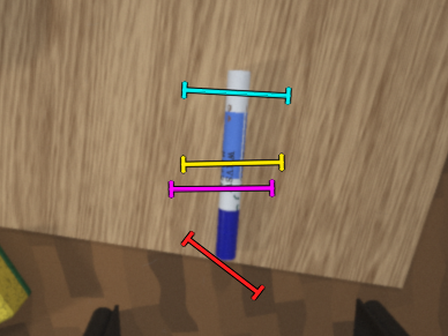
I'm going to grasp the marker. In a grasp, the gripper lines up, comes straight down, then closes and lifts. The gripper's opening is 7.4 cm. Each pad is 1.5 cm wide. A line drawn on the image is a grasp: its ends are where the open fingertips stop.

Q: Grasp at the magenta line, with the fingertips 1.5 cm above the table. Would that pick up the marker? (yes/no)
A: no
